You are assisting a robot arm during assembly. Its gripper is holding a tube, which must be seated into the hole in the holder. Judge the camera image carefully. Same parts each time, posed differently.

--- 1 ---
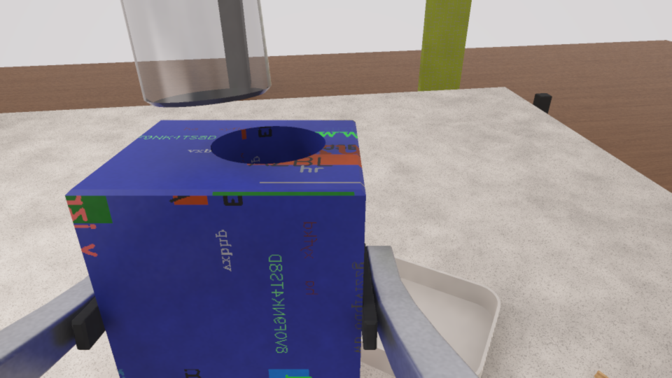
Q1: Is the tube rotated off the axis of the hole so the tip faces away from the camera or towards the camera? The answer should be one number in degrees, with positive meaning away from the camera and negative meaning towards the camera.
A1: -5

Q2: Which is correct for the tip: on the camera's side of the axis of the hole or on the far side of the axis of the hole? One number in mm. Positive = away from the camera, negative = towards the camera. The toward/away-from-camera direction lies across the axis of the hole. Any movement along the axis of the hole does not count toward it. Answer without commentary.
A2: -2.9
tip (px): (210, 96)
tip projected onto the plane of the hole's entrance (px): (217, 151)

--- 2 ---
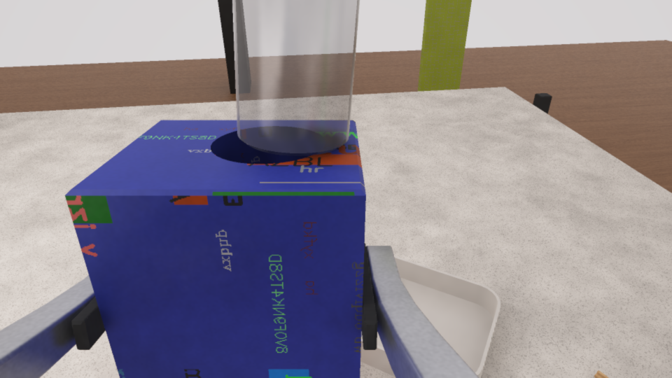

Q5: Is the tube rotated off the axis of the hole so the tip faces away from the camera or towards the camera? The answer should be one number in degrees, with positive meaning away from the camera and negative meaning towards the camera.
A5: 1

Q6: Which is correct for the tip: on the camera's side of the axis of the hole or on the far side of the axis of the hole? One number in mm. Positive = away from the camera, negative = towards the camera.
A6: 0.2
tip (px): (293, 137)
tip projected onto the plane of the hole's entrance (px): (293, 141)

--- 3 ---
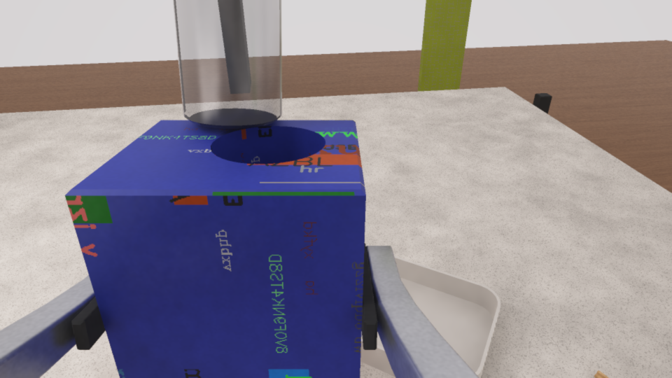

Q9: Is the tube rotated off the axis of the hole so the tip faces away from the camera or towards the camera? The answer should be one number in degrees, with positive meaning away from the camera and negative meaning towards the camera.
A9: -2

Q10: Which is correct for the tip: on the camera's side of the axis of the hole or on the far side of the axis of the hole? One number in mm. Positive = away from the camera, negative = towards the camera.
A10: 18.2
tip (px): (234, 117)
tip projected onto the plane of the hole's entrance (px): (234, 120)

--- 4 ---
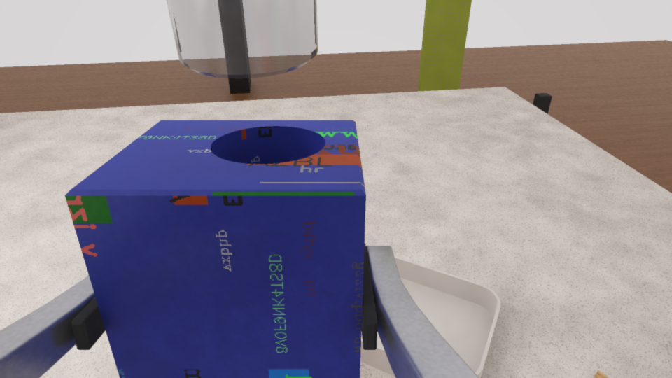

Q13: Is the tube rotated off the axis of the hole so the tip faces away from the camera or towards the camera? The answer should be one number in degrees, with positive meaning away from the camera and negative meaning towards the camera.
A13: 9

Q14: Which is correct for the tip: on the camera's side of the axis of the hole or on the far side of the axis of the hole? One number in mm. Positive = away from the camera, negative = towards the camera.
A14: -9.5
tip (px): (250, 56)
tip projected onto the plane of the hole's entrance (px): (259, 159)

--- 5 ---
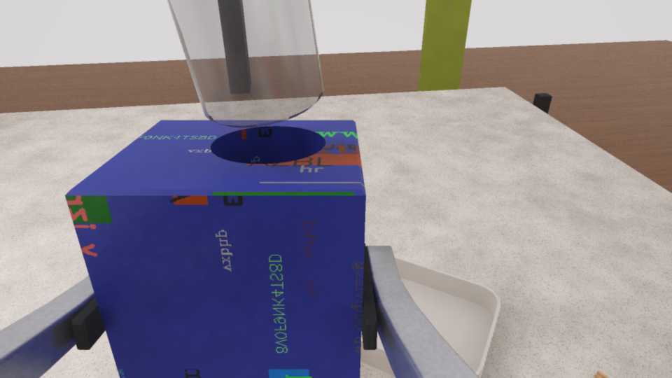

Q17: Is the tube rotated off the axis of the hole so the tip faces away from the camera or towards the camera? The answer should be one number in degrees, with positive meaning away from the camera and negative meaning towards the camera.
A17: 8

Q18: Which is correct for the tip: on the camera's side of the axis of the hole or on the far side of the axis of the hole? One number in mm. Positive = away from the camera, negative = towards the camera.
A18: -3.7
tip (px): (265, 102)
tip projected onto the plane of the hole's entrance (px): (268, 148)
